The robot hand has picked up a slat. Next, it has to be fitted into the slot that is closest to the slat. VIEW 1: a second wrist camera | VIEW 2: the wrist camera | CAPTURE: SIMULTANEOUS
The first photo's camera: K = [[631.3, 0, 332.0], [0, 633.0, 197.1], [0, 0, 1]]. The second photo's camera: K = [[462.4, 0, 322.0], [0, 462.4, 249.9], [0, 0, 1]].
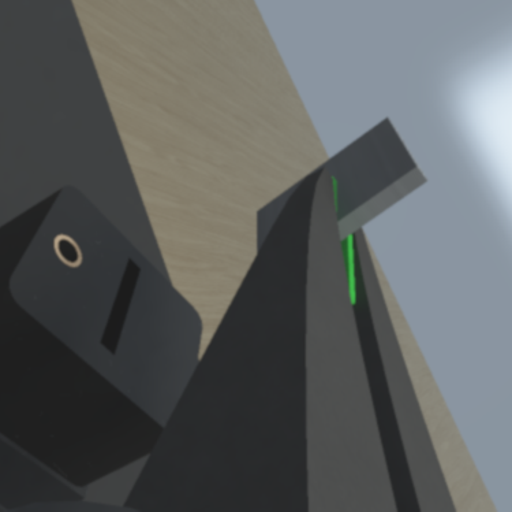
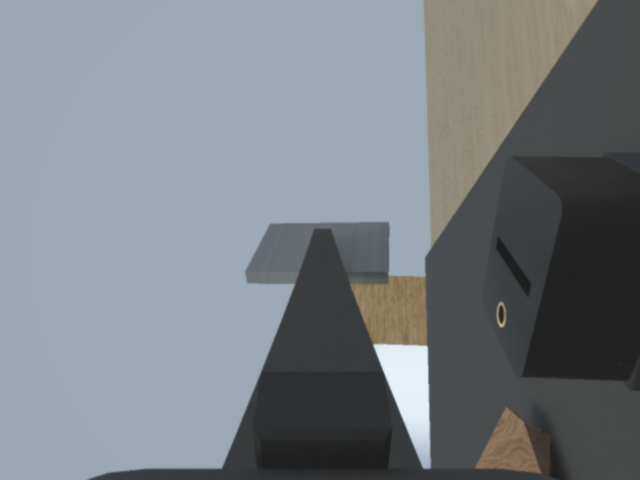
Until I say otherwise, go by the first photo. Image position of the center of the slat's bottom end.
(261, 247)
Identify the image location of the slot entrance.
(122, 302)
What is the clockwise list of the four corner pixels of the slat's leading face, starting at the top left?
(256, 211), (266, 222), (268, 291), (256, 278)
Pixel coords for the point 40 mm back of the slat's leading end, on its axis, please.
(386, 159)
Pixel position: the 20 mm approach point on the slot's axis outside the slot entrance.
(180, 269)
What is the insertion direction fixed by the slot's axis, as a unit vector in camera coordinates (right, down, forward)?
[-0.85, 0.48, 0.21]
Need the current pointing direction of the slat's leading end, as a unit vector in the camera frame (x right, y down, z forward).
[-0.80, 0.57, 0.17]
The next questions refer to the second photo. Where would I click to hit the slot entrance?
(511, 264)
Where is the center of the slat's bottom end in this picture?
(388, 250)
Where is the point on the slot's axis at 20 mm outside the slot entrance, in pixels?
(453, 262)
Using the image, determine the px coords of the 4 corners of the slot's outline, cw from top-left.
(497, 235), (531, 283), (528, 298), (495, 248)
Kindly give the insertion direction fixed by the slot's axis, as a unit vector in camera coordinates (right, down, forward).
[1.00, 0.02, -0.05]
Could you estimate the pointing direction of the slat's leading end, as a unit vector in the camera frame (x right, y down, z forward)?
[0.99, 0.00, -0.15]
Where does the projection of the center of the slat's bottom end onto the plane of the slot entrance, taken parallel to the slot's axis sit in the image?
(516, 253)
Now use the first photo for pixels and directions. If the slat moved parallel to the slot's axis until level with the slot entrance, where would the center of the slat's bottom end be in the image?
(133, 319)
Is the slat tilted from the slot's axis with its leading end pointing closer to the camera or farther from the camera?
closer
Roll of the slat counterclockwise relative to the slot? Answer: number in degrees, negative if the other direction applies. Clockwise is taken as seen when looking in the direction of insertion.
-3
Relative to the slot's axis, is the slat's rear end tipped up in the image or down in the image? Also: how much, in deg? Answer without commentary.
up, 6°
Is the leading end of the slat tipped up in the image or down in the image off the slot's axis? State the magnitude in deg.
down, 6°
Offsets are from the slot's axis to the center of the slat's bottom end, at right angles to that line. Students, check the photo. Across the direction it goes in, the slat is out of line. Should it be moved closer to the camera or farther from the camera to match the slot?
Closer
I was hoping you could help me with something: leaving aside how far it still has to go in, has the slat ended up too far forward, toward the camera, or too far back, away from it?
back
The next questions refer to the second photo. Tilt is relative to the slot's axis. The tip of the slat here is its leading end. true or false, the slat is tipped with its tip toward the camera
true
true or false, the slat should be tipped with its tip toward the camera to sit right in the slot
false
